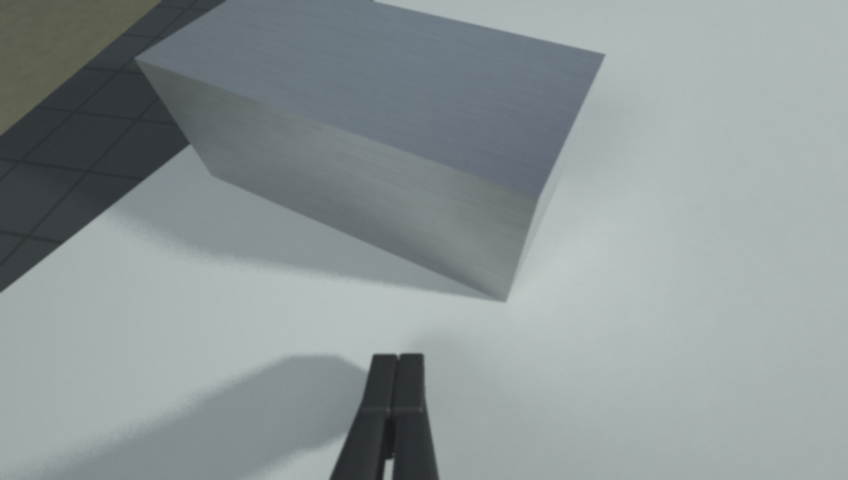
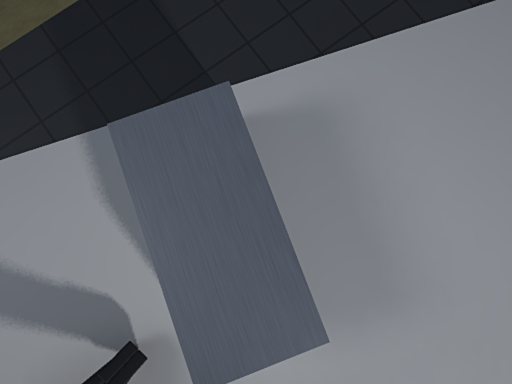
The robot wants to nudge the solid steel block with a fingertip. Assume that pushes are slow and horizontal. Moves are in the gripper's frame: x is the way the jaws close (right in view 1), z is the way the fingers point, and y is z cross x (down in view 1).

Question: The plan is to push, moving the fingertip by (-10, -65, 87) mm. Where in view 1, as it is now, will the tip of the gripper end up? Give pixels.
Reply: (385, 123)

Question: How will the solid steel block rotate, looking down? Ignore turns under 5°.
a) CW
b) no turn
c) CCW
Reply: c
